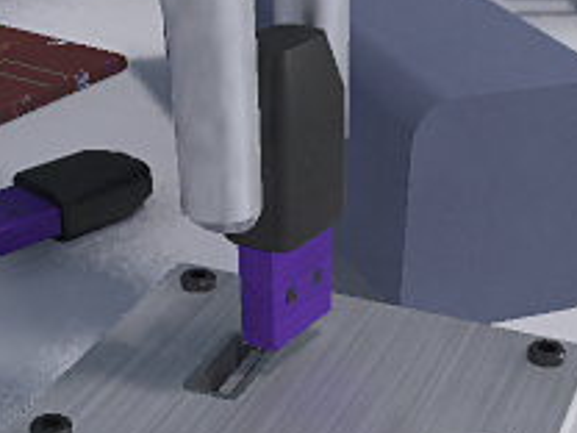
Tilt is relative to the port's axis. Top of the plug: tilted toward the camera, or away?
Away
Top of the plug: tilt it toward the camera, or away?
Toward
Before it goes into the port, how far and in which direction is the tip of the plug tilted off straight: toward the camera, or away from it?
2° toward the camera
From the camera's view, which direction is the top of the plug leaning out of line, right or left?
Left
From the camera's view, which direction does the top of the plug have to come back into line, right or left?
Right
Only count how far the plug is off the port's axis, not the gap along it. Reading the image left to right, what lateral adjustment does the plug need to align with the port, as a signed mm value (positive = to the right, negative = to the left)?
-6.1 mm
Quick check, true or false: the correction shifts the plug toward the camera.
True
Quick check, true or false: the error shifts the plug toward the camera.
False
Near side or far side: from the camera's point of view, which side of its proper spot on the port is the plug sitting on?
Far side
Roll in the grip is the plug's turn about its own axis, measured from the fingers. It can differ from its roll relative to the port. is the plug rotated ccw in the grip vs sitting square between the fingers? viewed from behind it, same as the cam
no
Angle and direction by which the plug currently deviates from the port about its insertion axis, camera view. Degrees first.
11° clockwise
